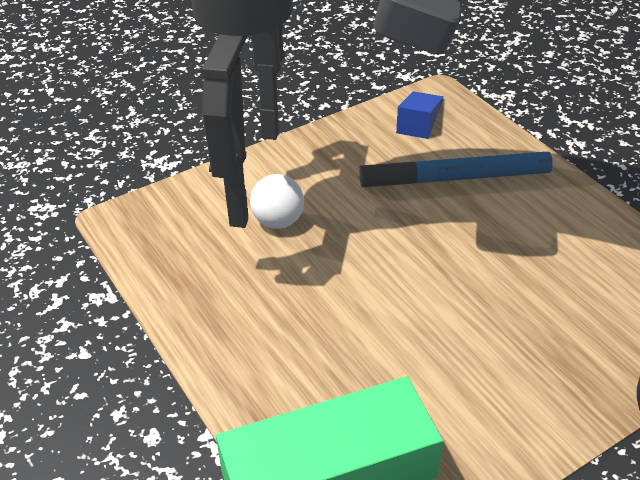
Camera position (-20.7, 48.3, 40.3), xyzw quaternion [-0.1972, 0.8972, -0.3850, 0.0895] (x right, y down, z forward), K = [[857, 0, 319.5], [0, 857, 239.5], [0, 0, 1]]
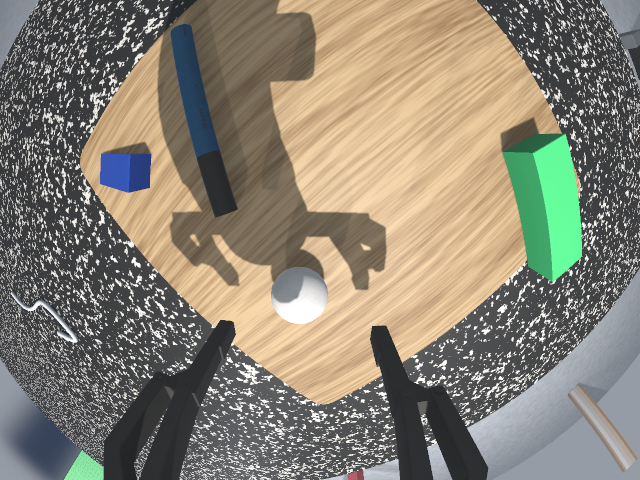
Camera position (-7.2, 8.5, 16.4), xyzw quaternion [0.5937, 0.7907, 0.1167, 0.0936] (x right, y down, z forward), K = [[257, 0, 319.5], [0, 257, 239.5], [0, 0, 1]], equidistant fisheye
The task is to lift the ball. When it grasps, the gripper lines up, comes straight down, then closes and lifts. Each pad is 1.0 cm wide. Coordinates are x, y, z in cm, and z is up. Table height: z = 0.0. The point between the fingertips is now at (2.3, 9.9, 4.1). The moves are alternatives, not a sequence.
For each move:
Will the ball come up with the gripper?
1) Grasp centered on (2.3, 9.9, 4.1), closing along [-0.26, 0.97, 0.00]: No
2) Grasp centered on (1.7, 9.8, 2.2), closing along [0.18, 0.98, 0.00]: Yes
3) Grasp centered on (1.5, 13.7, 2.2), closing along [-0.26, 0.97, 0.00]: No
